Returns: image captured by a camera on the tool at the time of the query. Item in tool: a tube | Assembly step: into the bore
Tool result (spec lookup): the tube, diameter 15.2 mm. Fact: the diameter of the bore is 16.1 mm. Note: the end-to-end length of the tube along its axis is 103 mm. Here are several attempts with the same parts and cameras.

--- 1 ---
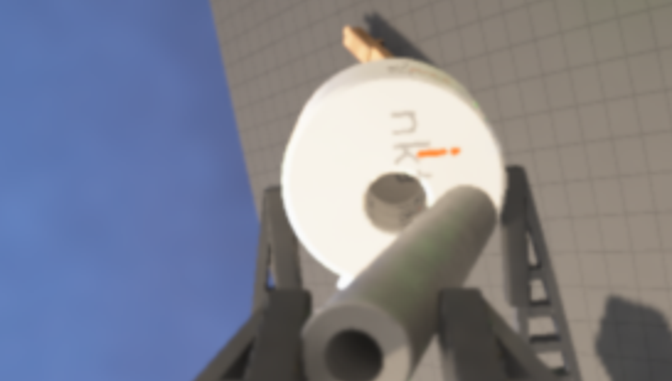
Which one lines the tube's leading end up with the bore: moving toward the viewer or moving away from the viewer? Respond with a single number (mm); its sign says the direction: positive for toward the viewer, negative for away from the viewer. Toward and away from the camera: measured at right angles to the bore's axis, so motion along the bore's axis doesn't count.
3.5
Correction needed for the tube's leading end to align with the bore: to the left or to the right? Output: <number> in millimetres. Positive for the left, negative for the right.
15.7
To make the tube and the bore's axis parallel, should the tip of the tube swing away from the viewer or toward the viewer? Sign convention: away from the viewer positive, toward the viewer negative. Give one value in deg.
-9.4
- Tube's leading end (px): (466, 215)
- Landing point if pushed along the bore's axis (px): (461, 202)
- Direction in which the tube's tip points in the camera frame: [0.22, -0.30, 0.93]

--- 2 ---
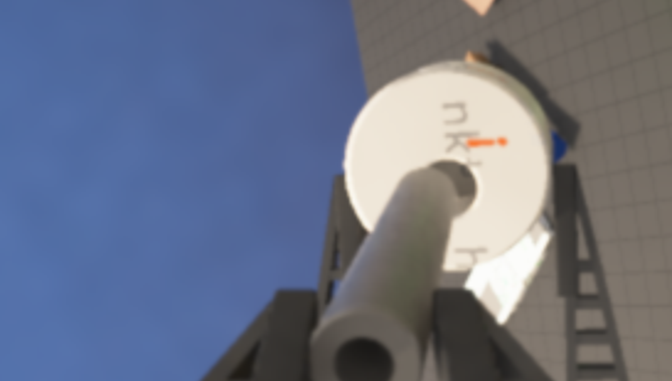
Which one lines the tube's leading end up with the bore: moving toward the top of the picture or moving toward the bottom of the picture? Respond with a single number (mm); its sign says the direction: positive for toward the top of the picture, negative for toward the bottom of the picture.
-2.8
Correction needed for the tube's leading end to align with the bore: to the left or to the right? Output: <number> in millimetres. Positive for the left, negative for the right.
-2.0
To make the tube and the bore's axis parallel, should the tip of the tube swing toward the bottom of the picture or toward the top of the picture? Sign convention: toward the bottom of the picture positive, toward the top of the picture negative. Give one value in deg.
-0.5
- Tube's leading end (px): (425, 198)
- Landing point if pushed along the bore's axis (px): (440, 177)
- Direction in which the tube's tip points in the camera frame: [0.11, -0.35, 0.93]

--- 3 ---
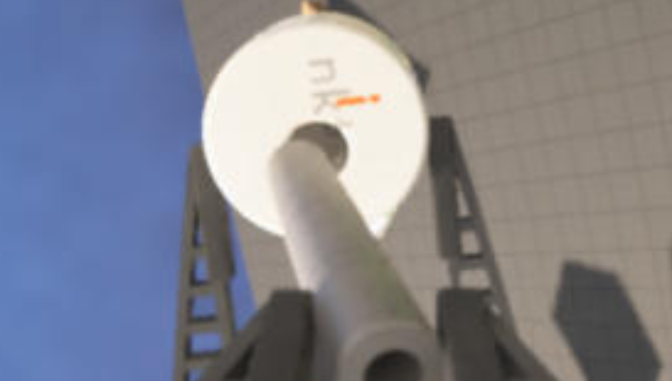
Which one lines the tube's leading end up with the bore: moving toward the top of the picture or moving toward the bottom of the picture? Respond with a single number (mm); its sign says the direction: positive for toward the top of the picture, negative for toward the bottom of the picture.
2.0
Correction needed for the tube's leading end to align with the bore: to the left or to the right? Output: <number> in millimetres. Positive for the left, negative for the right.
-4.2
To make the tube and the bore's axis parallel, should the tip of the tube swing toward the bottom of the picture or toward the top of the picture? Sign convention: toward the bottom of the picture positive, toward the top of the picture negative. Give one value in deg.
1.0
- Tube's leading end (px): (297, 171)
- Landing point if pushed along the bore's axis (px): (300, 160)
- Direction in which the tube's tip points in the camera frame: [-0.21, -0.42, 0.88]

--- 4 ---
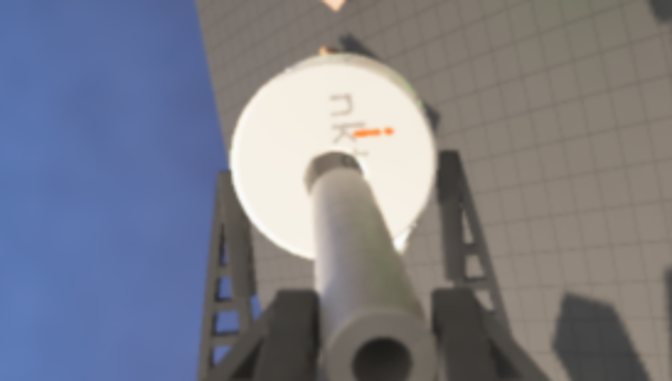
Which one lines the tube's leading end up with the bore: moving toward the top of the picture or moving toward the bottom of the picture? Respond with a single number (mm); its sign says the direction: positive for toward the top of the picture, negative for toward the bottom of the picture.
-0.8
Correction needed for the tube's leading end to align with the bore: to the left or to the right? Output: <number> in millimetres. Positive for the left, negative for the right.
3.1
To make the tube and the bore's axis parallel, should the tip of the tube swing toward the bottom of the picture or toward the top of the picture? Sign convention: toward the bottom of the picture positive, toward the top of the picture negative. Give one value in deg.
-0.6
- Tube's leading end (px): (342, 199)
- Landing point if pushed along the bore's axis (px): (347, 176)
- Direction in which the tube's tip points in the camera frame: [-0.10, -0.35, 0.93]

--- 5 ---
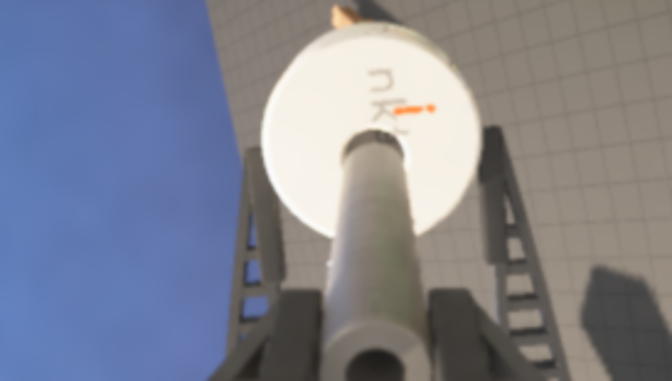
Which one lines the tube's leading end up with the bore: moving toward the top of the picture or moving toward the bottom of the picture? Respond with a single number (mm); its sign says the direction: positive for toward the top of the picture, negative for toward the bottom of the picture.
0.0
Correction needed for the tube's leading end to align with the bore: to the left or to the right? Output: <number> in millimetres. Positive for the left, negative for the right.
0.0
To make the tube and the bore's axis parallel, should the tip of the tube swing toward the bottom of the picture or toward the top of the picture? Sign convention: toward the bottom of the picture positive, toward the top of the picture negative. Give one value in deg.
0.0
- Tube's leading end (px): (374, 174)
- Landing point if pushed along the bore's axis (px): (374, 159)
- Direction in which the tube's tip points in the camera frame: [-0.02, -0.42, 0.91]

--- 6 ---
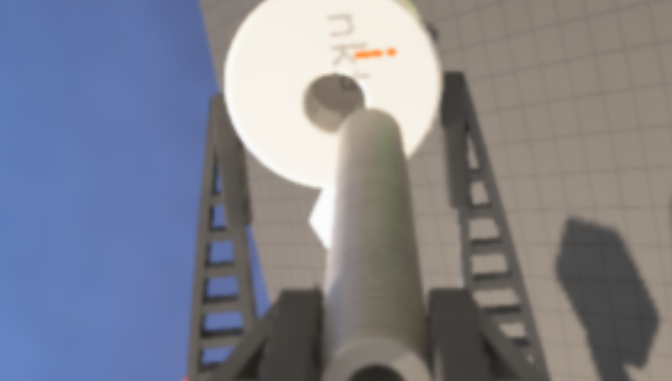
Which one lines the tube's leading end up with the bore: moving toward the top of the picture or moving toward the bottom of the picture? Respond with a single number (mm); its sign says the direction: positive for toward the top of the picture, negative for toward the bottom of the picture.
3.9
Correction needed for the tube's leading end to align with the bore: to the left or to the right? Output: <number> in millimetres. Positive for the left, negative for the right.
9.0
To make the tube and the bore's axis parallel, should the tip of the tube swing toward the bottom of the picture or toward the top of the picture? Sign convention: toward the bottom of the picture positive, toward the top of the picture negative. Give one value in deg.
4.0
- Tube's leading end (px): (370, 138)
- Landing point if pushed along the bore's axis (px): (371, 117)
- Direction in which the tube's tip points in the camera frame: [-0.02, -0.51, 0.86]

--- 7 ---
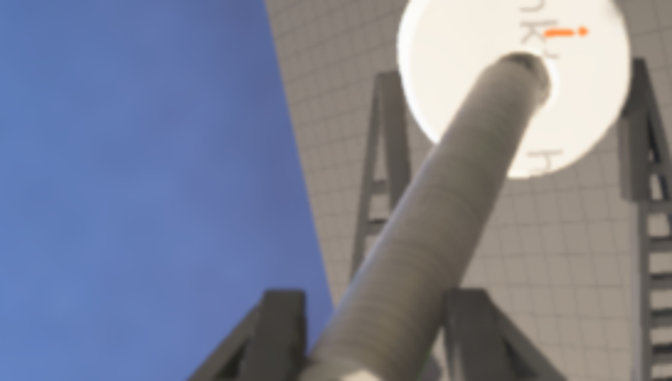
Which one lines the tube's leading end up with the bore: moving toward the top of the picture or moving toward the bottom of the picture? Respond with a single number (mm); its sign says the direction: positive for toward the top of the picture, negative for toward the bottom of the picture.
0.2
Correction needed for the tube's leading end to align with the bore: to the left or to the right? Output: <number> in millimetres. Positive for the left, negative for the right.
-5.2
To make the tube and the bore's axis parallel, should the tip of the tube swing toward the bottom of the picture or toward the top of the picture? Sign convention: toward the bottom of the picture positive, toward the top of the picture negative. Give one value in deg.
14.6
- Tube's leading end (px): (506, 92)
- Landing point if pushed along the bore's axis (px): (499, 84)
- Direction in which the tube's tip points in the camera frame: [0.31, -0.61, 0.73]
